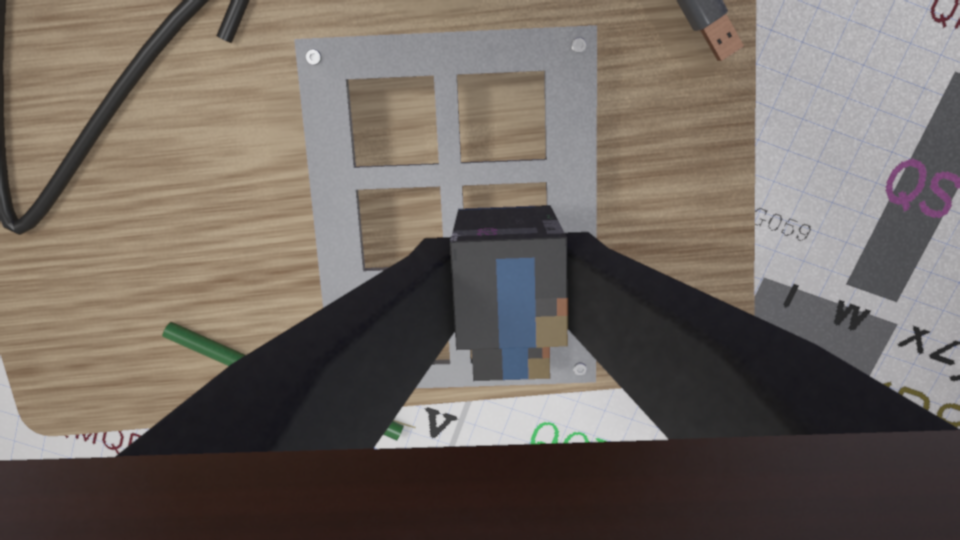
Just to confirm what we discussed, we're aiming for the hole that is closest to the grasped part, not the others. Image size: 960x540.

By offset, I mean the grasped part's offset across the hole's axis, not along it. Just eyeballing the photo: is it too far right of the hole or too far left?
It's too far left.
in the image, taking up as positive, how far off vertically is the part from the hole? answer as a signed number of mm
+1 mm
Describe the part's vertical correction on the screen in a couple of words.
Move it down
